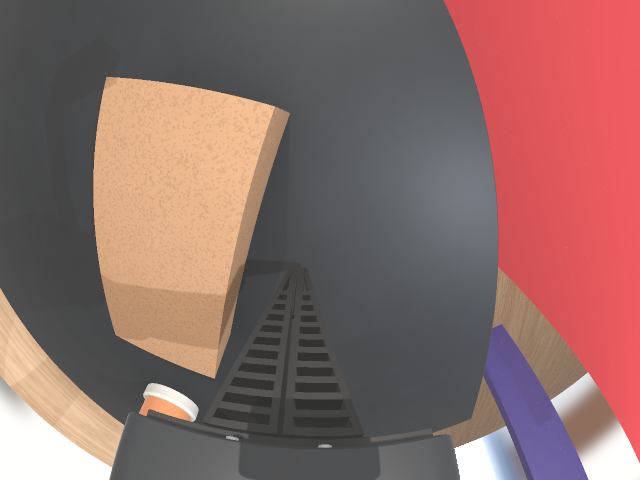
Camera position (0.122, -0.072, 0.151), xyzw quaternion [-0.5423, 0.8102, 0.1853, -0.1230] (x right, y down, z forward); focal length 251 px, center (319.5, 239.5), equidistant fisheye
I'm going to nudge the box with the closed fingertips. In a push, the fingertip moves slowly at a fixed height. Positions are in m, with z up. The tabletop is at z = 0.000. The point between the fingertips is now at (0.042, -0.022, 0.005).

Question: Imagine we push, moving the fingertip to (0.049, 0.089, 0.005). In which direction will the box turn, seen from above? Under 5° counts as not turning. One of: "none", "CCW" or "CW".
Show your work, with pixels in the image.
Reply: The push goes from (298, 270) to (179, 301).
In the image, it goes mostly left.
The center of mass is at (172, 244). Projected to the push's height, it's at (185, 232).
The push's line passes below the center of mass.
Pushing left, below the center of mass, turns it clockwise.
Answer: CW
